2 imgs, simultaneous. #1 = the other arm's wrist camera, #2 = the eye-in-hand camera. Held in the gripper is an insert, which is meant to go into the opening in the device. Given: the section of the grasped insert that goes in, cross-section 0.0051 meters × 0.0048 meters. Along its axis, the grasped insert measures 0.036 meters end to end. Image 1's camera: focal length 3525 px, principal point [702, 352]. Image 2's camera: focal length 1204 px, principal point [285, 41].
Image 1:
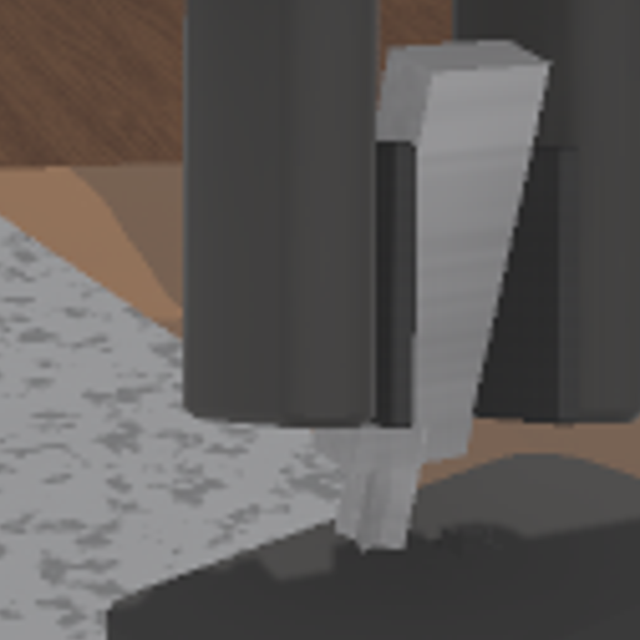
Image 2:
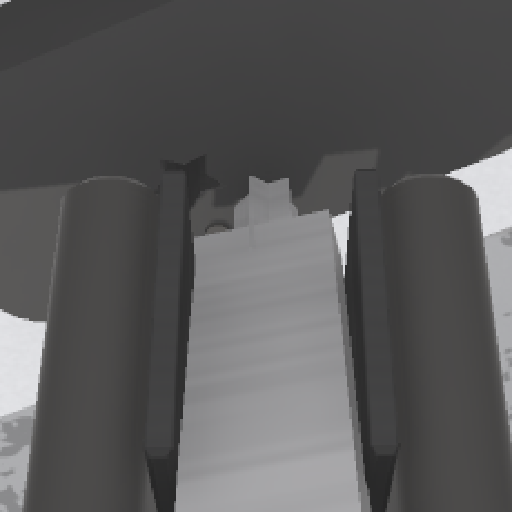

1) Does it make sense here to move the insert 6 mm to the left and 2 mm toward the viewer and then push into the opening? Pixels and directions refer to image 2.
No. Swing the insert's rear end 4.2 degrees to the right and 6.8 degrees away from the viewer, pivoting on its tip. Twist it 9.6 degrees anticlockwise, as seen from its rear end. Then make that move, and slide it straight in.
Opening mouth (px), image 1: [462, 541]
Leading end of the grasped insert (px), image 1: [371, 536]
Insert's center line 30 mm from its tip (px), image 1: [453, 139]
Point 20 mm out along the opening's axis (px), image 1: [482, 271]
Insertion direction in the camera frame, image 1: [-0.09, 0.94, 0.32]
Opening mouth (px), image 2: [186, 181]
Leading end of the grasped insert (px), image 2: [267, 198]
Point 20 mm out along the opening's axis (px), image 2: [198, 378]
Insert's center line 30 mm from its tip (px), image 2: [274, 491]
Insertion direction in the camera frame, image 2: [-0.11, -0.54, 0.84]
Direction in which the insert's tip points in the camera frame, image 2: [-0.03, -0.44, 0.90]
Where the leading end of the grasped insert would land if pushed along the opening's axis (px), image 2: [266, 194]
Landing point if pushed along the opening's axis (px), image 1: [370, 542]
